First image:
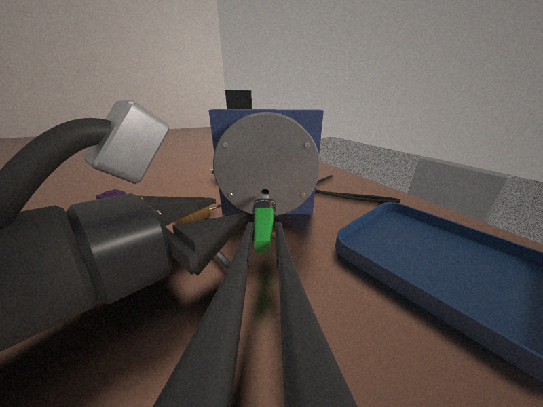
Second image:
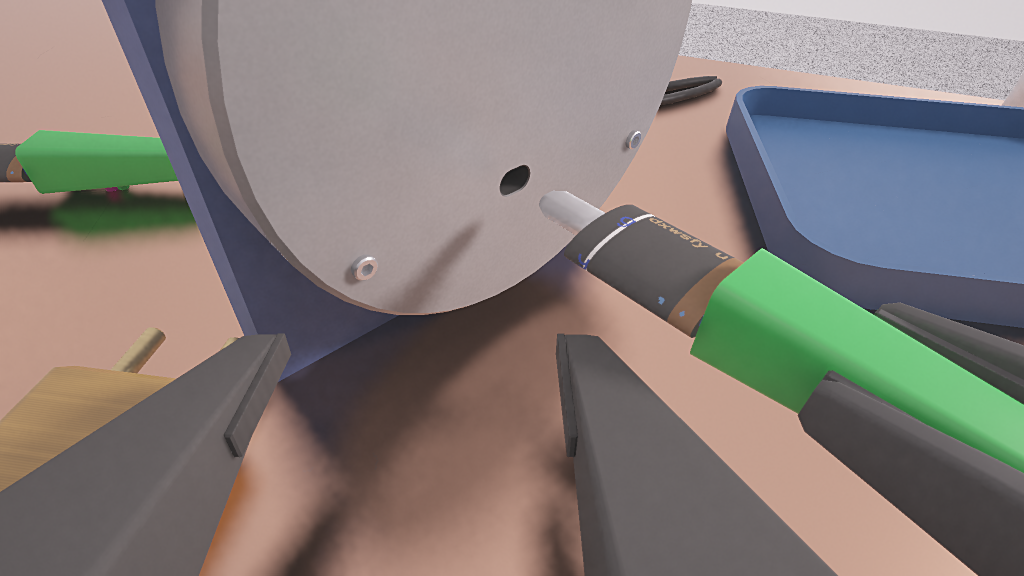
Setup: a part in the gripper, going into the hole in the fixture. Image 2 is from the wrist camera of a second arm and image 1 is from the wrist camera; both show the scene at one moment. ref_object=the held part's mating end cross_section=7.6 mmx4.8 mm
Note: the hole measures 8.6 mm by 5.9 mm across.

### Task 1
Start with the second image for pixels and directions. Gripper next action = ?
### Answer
It's lined up and straight, so guide it straight in.
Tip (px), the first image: (265, 195)
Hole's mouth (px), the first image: (265, 191)
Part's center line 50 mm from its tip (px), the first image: (263, 221)
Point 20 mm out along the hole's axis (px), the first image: (264, 200)
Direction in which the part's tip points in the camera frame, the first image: [-0.02, -0.46, 0.89]
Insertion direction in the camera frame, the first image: [-0.02, -0.46, 0.89]
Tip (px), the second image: (547, 199)
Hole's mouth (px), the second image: (515, 180)
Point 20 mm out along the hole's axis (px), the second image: (585, 221)
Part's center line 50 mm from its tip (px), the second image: (779, 332)
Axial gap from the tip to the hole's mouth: 9.8 mm
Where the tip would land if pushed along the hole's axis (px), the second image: (515, 180)
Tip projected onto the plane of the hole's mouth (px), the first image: (265, 191)
